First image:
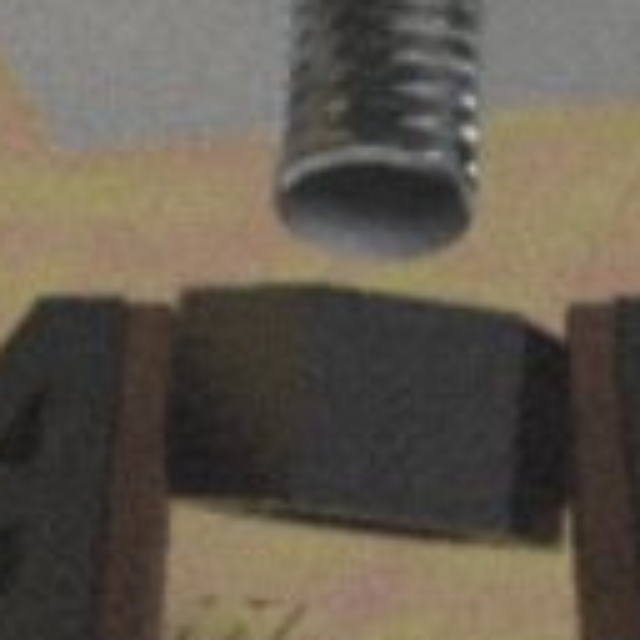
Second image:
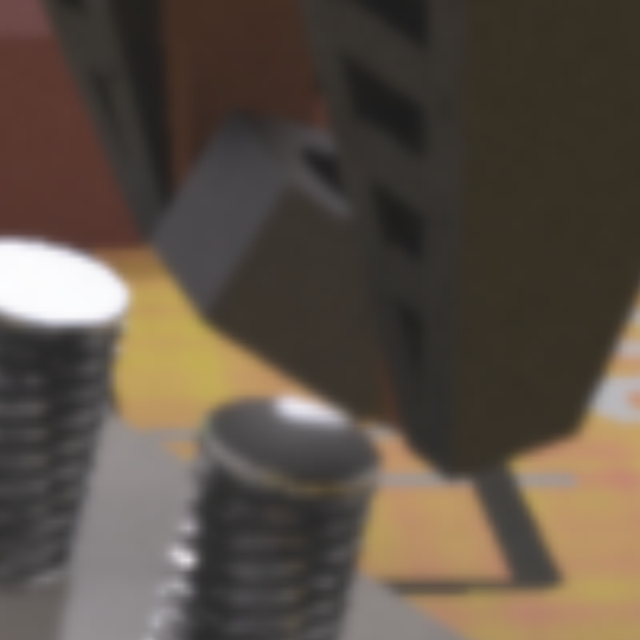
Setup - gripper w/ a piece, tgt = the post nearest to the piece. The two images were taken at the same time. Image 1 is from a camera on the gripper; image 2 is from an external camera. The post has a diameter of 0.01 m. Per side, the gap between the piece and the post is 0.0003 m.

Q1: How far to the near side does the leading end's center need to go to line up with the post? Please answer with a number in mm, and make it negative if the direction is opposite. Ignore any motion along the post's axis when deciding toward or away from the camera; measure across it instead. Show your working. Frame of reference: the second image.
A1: The second image: leading end at [299, 344], post at [293, 438]
The first image: leading end at [380, 314], post at [373, 213]
Let g be the gap along the axis, d the offset away from the second image's camera, and s the offset to the right in the second image
s ≈ -0.8 mm
In the second image it looks 4.7 mm out along the axis: 0.91 g + 0.42 d = 4.7
In the first image it looks 0.6 mm across the axis (right is positive): 0.81 d - 0.58 s = 0.6
Solving: g = 5.1 mm, d = 0.2 mm
=> 0.2
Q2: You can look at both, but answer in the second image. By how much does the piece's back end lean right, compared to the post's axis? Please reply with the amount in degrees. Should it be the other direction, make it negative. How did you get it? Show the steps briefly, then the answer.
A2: Leading end at [299, 344]
10 mm back along its center line: [403, 181]
If it were straight, that would be at [341, 166]
The difference has a component of 64.0 px right
At about 19.97 px/mm, that's 64.0 / 19.97 = 3.2 mm
Its back end leans asin(3.2 / 10) = 19° that way, so its leading end points left
=> 19
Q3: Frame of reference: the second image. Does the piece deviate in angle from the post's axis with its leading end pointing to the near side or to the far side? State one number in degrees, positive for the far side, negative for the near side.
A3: -10
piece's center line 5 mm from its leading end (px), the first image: [368, 436]
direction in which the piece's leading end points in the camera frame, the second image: [-0.54, 0.81, 0.24]
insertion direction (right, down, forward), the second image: [-0.24, 0.87, 0.44]
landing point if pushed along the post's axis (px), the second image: [278, 433]
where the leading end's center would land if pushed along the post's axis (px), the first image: [386, 207]
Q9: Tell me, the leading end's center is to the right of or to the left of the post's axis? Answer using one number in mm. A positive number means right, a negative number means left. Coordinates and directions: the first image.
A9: 0.6
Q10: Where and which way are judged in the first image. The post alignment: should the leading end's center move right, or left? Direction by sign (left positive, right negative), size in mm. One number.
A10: 0.6
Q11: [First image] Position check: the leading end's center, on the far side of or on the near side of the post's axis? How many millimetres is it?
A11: near side, 0.6 mm
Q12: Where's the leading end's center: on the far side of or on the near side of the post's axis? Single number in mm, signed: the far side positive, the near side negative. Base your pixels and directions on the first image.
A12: -0.6
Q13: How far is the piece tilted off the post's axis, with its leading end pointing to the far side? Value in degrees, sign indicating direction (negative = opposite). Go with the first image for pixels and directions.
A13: -21
